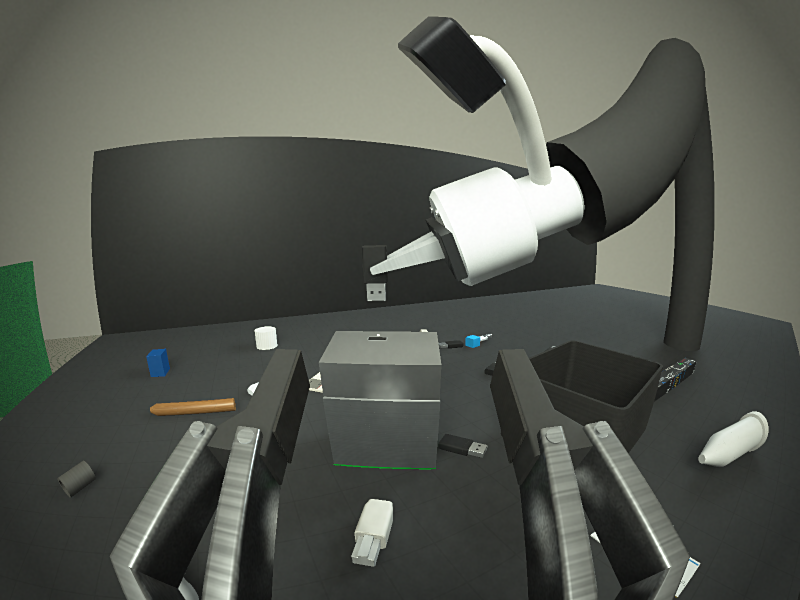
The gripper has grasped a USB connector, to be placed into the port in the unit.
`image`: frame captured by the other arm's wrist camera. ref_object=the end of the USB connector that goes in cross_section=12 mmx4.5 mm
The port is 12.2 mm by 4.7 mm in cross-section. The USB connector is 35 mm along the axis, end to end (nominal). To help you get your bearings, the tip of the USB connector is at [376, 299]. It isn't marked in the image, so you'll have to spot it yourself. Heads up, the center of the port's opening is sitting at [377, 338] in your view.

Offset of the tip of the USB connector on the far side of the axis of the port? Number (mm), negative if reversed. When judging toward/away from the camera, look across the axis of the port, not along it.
2
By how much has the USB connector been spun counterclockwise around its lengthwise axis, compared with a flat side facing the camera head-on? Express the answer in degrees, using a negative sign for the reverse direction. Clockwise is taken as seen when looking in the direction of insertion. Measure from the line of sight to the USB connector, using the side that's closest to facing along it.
-5
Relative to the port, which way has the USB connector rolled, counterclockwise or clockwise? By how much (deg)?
Counterclockwise, 2°
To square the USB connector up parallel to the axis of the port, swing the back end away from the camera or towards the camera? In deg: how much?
Away, 1°
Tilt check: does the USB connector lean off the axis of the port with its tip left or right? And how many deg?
Right, 1°
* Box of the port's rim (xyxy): [368, 337, 386, 340]
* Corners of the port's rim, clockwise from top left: [369, 337], [386, 337], [386, 340], [368, 339]
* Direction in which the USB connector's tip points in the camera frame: [0.03, 0.94, 0.33]
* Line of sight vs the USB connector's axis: 71°
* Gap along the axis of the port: 27 mm
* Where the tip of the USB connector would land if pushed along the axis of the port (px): [378, 337]
